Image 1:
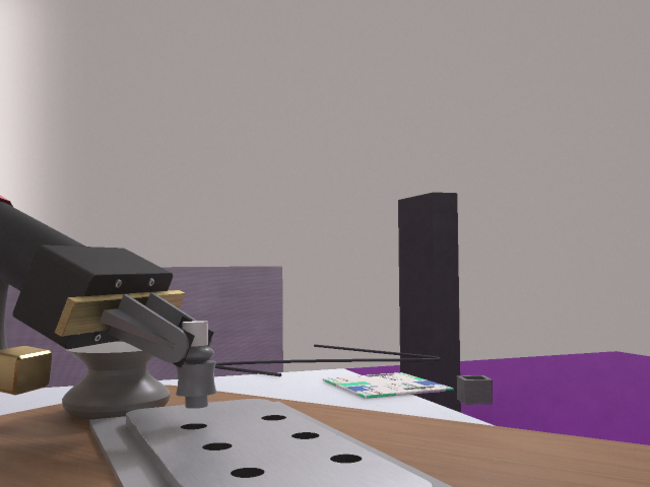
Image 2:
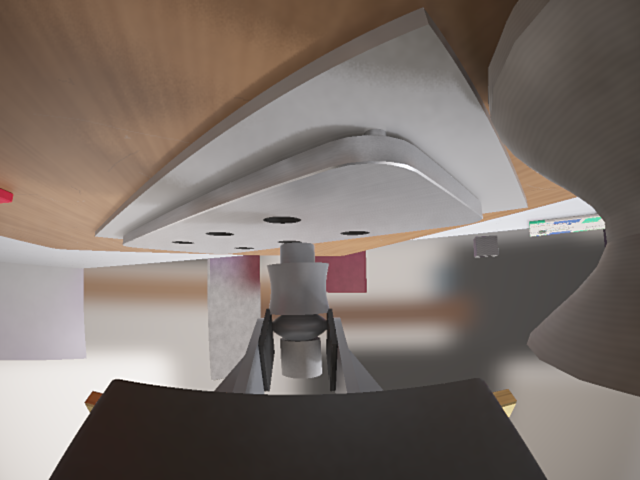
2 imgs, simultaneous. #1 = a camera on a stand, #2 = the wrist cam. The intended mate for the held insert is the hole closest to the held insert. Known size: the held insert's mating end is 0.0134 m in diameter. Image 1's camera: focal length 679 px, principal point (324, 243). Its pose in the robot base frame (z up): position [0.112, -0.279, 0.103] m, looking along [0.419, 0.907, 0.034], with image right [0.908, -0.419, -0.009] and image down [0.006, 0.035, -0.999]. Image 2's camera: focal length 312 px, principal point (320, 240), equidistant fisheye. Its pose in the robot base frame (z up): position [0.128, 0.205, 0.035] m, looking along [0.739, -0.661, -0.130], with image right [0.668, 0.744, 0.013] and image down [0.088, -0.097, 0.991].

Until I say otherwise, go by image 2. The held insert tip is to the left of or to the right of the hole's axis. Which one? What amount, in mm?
5.9 mm right

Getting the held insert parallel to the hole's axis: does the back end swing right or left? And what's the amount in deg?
1.1° left

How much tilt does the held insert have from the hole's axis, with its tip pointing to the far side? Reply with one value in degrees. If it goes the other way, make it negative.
1.8
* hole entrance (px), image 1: (193, 426)
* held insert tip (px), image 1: (196, 406)
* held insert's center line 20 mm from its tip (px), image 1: (196, 372)
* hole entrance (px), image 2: (282, 220)
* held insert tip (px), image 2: (297, 245)
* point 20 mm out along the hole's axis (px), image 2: (282, 270)
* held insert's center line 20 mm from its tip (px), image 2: (298, 297)
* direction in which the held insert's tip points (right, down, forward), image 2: [-0.04, -0.99, 0.16]
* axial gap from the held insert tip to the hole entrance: 10.1 mm
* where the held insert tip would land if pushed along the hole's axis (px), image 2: (297, 219)
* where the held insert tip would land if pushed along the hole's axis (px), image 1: (196, 423)

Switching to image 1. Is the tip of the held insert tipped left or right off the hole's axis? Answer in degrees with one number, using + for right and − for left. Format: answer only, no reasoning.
0.8
